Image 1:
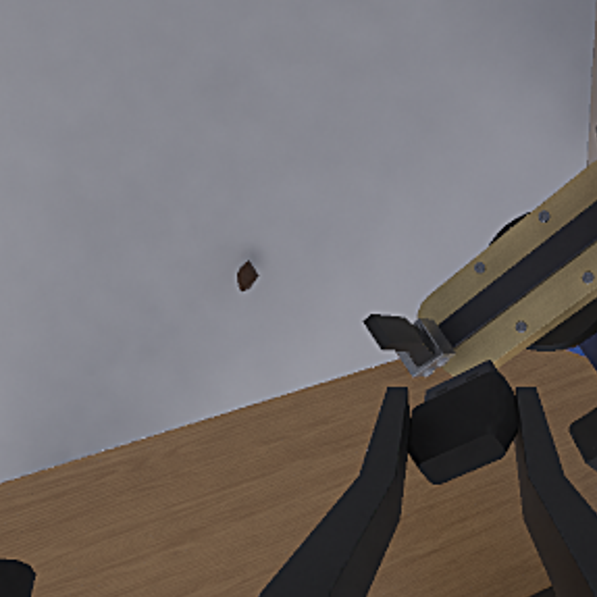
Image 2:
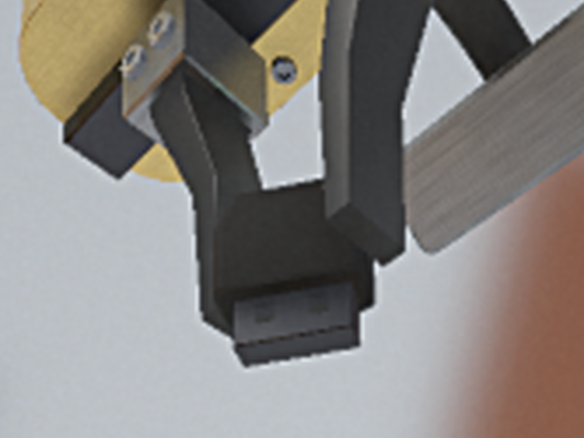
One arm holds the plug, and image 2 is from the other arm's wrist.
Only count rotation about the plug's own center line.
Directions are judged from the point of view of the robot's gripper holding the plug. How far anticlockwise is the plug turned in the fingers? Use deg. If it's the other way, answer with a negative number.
+30
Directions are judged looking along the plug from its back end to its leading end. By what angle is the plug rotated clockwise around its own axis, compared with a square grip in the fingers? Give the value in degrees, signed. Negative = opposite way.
-30
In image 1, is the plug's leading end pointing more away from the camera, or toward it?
away
